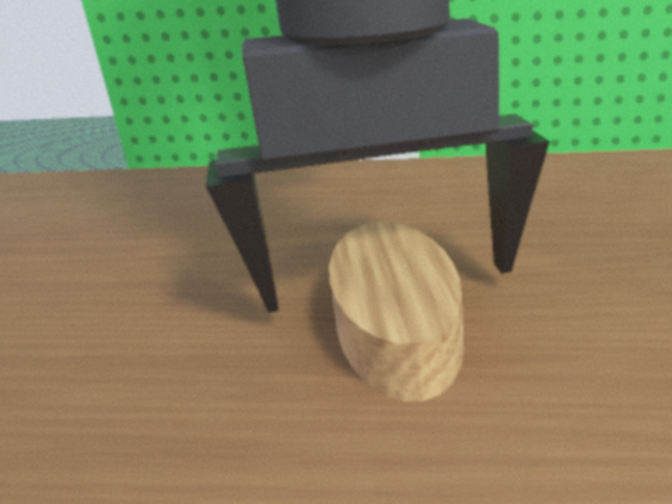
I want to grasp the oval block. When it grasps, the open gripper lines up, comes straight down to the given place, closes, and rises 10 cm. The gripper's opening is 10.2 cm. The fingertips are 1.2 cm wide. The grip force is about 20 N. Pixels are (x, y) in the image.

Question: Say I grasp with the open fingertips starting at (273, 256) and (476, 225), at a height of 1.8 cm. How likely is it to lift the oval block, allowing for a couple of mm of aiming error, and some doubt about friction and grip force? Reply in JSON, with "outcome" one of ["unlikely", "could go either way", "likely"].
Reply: {"outcome": "could go either way"}
